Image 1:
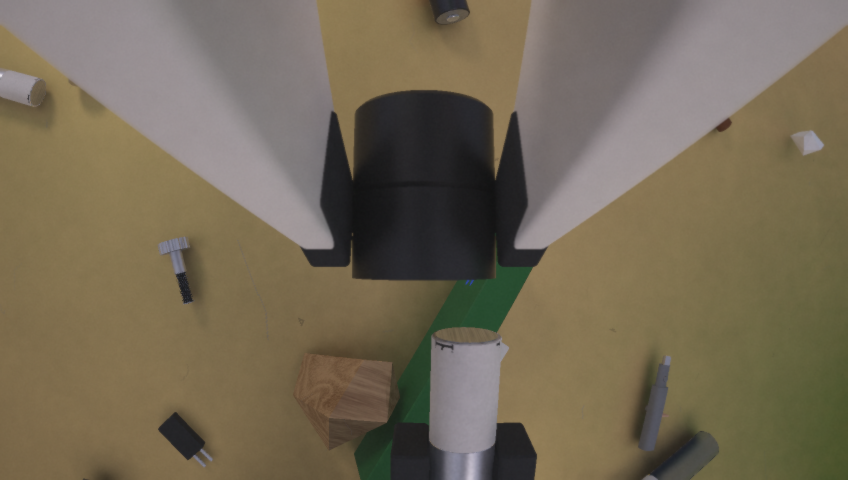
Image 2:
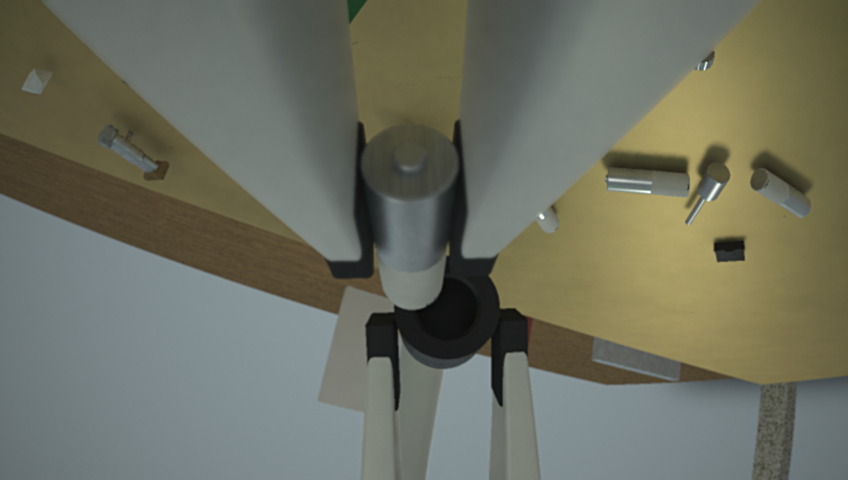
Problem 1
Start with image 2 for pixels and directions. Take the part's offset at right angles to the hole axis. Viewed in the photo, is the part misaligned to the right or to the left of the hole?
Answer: Left
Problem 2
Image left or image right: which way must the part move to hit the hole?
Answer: Image right
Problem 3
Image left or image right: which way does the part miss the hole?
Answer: Image left
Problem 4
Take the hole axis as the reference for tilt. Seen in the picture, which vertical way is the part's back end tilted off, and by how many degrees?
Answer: Up, 6°
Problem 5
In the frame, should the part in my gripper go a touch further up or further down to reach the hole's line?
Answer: down
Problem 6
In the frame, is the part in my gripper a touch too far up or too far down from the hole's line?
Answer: up
